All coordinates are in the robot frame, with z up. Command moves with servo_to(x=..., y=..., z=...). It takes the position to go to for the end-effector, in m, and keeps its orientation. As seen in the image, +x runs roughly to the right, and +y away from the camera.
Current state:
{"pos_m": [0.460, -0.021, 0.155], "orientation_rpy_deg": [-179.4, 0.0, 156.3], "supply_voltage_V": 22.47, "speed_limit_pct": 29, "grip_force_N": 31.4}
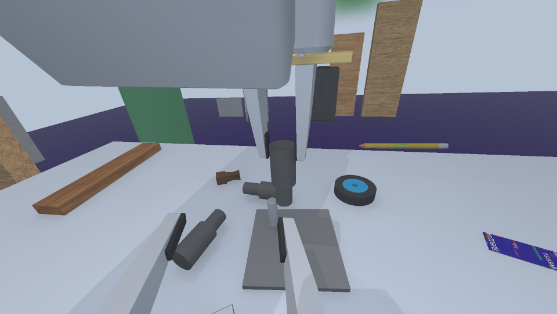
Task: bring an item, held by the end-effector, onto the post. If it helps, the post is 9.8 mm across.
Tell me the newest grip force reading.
31.4 N
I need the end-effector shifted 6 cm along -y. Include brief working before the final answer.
Now at [0.460, -0.021, 0.155]
Move by [0.000, -0.060, 0.000]
x: 0.460 + 0.000 = 0.460
y: -0.021 - 0.060 = -0.081
z: 0.155 + 0.000 = 0.155
Final answer: servo_to(x=0.460, y=-0.081, z=0.155)
